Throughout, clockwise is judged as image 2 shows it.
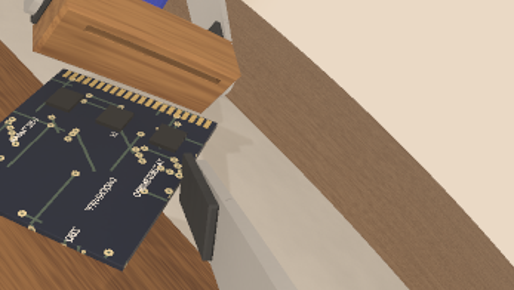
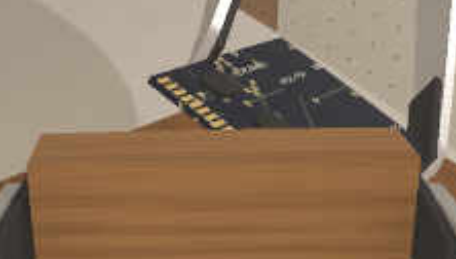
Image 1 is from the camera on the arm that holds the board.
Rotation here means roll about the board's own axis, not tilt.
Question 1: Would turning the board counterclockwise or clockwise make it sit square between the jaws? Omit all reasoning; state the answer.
clockwise
